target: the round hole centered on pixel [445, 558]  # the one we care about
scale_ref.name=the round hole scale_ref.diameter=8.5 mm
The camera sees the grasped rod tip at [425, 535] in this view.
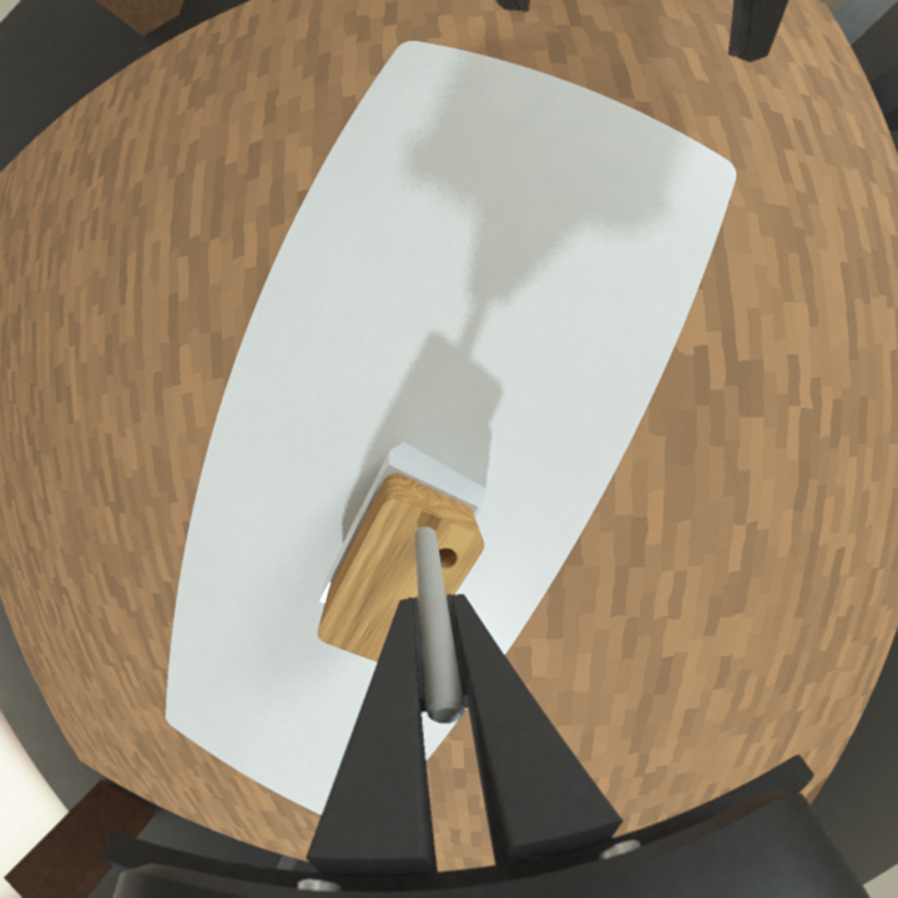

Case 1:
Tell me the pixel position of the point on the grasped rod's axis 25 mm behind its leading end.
[429, 575]
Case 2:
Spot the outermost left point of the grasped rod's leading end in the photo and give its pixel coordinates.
[417, 536]
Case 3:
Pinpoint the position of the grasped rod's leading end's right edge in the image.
[432, 534]
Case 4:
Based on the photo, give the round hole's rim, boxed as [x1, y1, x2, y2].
[433, 548, 457, 569]
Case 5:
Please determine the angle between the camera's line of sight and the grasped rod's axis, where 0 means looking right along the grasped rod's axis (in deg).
27
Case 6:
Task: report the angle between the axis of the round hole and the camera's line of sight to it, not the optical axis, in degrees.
31
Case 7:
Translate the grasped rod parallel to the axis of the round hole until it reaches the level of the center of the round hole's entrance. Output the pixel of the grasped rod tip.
[424, 531]
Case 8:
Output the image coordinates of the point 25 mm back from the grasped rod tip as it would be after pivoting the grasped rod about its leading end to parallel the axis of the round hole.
[429, 575]
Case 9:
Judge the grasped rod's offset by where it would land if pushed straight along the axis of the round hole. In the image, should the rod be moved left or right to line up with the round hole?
Right
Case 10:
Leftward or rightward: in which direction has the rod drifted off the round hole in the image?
Leftward
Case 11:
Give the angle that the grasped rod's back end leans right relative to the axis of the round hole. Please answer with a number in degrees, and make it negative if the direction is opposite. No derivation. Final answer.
0
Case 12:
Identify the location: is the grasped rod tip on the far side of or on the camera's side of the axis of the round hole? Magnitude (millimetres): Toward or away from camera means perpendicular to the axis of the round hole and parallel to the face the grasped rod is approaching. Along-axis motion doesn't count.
12.3 mm to the camera's side
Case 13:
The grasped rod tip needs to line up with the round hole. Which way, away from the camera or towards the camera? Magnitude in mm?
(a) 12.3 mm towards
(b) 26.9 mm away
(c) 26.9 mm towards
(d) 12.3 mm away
d
